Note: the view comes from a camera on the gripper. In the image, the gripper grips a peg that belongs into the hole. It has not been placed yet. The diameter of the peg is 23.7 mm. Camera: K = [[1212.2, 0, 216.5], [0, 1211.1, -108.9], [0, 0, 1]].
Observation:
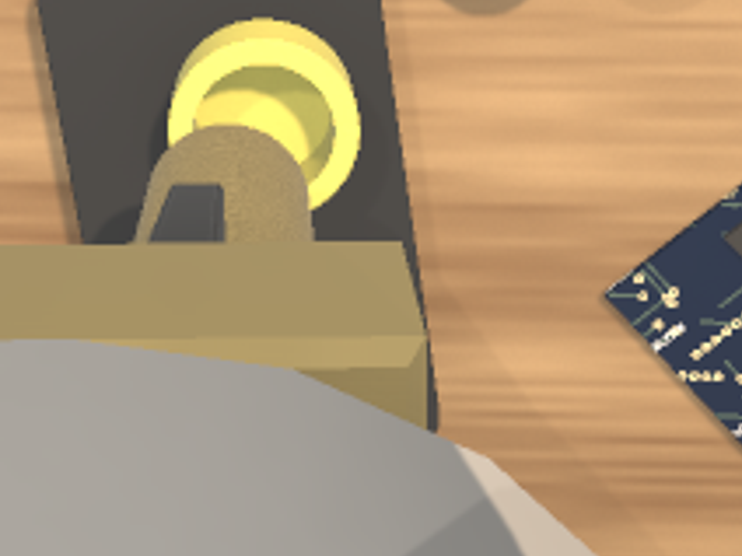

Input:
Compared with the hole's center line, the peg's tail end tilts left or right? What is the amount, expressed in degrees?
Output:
0°

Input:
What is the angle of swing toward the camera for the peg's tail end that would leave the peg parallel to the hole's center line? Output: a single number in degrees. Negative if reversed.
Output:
-3

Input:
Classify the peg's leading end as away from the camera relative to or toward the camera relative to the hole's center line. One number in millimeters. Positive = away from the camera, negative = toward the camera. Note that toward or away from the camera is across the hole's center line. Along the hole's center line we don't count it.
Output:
0.1

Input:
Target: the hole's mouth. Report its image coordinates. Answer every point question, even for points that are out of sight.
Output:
(263, 132)

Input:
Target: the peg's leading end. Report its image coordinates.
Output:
(228, 197)

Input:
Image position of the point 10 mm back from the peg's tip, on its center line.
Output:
(226, 223)

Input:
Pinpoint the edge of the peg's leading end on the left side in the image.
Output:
(162, 195)

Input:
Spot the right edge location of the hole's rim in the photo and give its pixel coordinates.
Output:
(335, 134)

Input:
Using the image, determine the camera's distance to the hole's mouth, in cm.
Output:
20.9 cm

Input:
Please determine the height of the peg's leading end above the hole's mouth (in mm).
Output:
26.5 mm

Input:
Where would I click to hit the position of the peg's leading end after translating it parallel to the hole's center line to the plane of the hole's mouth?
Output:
(231, 132)

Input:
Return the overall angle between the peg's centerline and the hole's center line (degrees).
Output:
3°
